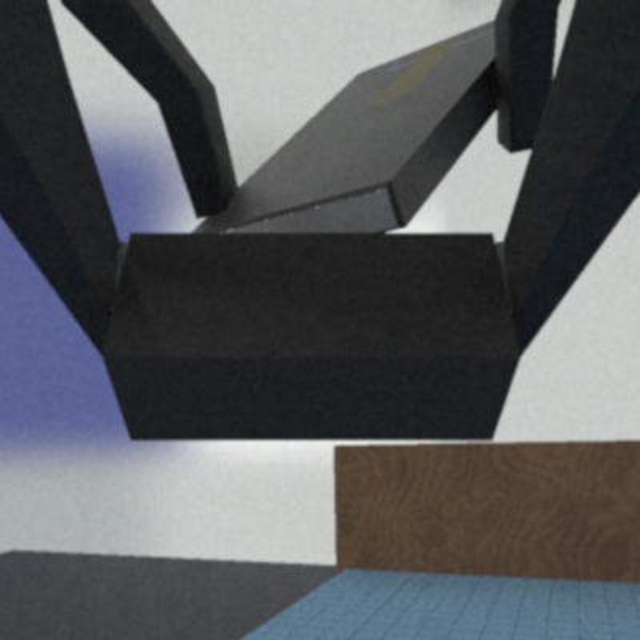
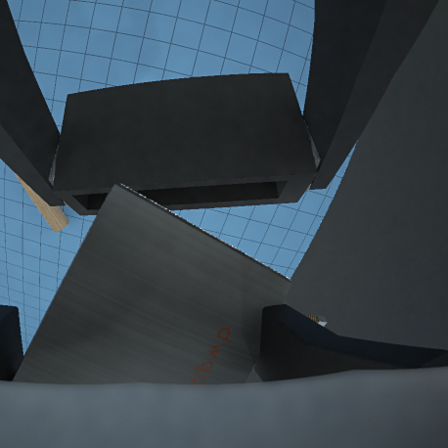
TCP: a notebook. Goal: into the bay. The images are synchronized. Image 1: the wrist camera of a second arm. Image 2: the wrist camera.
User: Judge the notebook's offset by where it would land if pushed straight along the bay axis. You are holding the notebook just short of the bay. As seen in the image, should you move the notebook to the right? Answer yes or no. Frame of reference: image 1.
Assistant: Yes

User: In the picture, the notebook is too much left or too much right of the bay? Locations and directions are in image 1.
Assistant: Too much left

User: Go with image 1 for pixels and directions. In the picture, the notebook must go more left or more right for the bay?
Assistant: More right

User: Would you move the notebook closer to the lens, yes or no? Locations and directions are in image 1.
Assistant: No

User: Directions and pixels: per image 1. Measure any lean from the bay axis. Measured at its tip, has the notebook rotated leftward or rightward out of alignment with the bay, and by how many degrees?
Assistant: Leftward, 27°

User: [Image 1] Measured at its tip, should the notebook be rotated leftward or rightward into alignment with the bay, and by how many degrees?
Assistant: Rightward, 27°
